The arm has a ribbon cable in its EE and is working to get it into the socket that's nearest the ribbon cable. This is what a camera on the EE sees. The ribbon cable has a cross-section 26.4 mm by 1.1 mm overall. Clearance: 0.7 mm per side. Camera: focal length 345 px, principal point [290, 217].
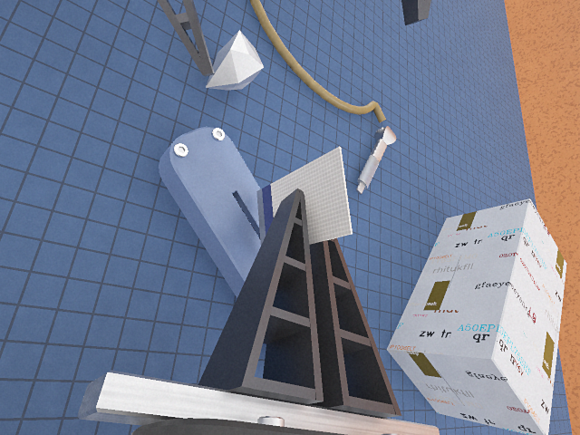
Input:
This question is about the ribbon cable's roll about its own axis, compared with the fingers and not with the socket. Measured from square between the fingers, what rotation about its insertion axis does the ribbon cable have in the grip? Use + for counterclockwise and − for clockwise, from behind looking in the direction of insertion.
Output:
21°
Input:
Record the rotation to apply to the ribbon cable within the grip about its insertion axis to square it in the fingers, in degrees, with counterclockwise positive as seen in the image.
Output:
-21°
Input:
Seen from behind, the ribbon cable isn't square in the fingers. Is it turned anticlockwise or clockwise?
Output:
anticlockwise
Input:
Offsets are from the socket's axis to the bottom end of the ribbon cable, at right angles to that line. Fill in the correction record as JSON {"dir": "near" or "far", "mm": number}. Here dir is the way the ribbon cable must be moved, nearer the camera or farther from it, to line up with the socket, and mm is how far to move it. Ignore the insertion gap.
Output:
{"dir": "near", "mm": 1.2}
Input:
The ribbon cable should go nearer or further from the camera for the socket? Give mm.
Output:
Nearer, 1.2 mm.
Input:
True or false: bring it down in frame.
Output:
False
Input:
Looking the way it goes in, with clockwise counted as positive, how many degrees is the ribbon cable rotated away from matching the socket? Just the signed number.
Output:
+32
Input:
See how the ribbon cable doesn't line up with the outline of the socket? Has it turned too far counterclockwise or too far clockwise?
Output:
clockwise
